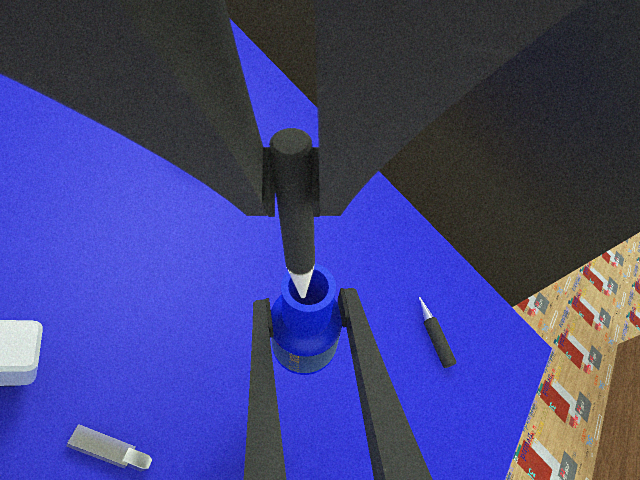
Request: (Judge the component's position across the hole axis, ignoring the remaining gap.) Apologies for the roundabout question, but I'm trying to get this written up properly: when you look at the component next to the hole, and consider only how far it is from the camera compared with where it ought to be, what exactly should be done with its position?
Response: Move it farther from the camera
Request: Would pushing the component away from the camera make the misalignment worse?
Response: No
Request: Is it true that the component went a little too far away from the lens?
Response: No
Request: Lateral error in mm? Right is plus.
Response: -2.1 mm
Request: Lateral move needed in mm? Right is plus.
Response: 2.1 mm
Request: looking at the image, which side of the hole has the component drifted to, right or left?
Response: left
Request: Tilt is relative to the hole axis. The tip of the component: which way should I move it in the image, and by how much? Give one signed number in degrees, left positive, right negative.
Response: 3°
